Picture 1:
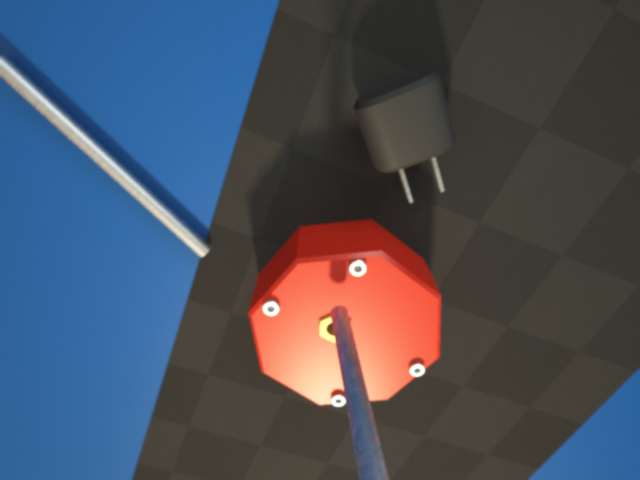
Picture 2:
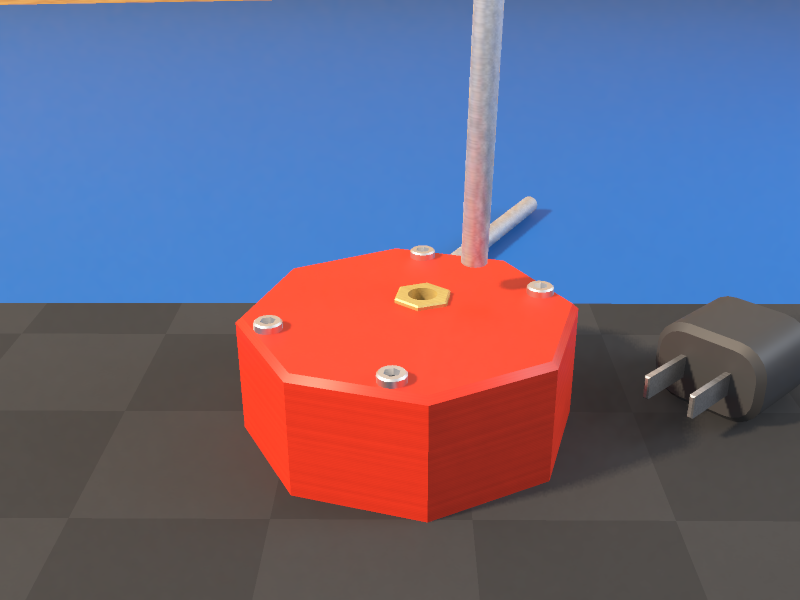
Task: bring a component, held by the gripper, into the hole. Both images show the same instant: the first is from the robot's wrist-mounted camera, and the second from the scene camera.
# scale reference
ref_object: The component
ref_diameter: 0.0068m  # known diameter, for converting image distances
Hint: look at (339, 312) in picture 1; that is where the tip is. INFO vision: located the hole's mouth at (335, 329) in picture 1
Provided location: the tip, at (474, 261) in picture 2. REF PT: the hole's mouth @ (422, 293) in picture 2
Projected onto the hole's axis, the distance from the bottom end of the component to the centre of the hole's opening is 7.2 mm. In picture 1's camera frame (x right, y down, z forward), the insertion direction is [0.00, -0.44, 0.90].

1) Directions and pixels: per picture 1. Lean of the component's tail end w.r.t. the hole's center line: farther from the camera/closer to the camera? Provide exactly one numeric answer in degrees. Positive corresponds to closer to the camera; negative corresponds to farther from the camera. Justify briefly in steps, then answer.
If it were straight, the component would be seen about 37° from end-on
It's seen about 38° from end-on
Its tail end leans 38 - 37 = 1° farther from the camera, so its tip points closer to the camera
=> -1
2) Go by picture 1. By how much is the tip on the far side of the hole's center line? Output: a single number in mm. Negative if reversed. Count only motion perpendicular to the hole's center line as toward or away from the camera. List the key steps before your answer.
Picture 1: tip at (339, 312), hole at (335, 329)
Picture 2: tip at (474, 261), hole at (422, 293)
Let g be the gap along the axis, d the offset away from picture 1's camera, and s the offset to the right in picture 1
s ≈ 2.0 mm
In picture 1 it looks -6.1 mm out along the axis: 0.63 g + 0.78 d - 0.01 s = -6.1
In picture 2 it looks 8.3 mm out along the axis: 0.91 g - 0.19 d - 0.37 s = 8.3
Solving: g = 7.1 mm, d = -13.5 mm
=> -13.5
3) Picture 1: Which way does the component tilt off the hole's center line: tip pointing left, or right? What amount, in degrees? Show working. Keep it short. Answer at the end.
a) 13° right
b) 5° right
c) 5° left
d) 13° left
Tip at (339, 312)
50 mm back along its center line: (363, 426)
If it were straight, that would be at (347, 425)
The difference has a component of 16.0 px right
At about 3.7 px/mm, that's 16.0 / 3.7 = 4.3 mm
Its tail end leans asin(4.3 / 50) = 5° that way, so its tip points left
=> c
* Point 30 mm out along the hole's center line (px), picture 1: (338, 384)
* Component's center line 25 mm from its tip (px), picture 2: (479, 169)
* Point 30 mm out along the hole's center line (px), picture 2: (423, 180)
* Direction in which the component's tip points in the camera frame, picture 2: [-0.01, 0.86, 0.50]
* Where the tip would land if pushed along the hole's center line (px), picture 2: (473, 287)
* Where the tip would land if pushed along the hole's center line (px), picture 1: (338, 301)
